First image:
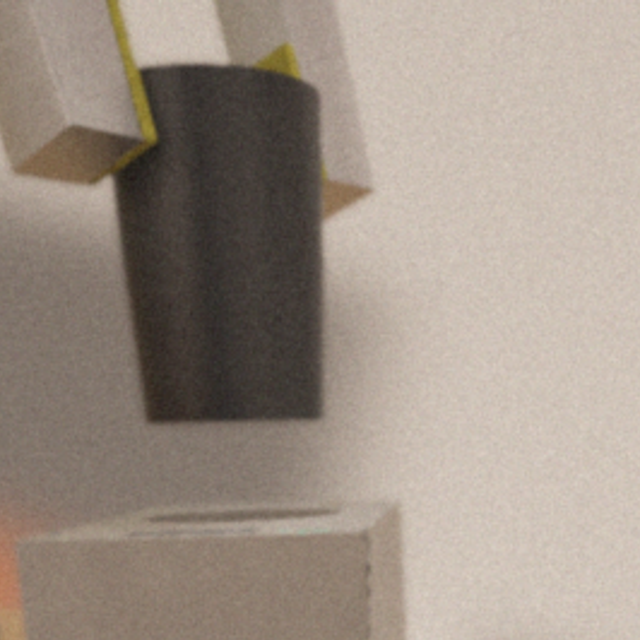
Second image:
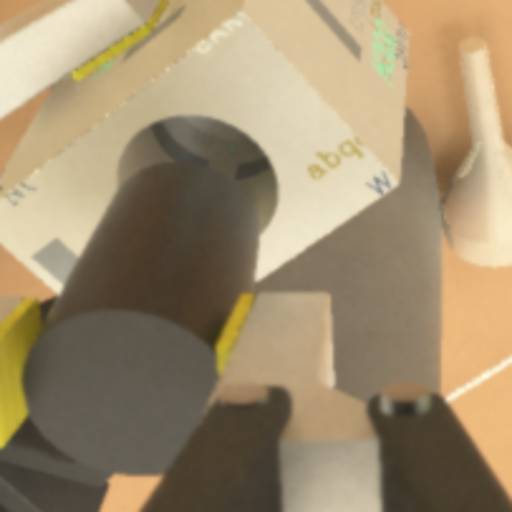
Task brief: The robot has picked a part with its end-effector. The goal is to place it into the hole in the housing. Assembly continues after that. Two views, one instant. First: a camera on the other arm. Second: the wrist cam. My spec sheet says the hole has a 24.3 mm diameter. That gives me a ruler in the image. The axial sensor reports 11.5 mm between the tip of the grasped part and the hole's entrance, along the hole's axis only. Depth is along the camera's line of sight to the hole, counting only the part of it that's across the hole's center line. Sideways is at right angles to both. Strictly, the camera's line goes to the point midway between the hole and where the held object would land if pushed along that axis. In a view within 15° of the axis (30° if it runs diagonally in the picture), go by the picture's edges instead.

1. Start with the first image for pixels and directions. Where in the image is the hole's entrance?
(243, 515)

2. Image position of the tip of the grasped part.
(236, 421)

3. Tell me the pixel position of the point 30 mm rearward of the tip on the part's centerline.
(217, 164)

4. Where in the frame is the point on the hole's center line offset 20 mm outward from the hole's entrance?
(231, 351)

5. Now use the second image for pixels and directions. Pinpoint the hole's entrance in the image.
(198, 187)

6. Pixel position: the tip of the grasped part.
(184, 228)

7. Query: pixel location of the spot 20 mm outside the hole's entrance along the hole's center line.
(174, 260)

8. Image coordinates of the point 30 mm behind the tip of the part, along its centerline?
(142, 357)

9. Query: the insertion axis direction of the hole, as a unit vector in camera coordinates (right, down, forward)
[-0.01, -0.55, 0.84]

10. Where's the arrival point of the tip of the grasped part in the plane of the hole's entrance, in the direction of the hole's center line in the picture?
(198, 187)

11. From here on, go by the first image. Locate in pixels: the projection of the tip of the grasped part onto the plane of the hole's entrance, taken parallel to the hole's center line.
(243, 515)
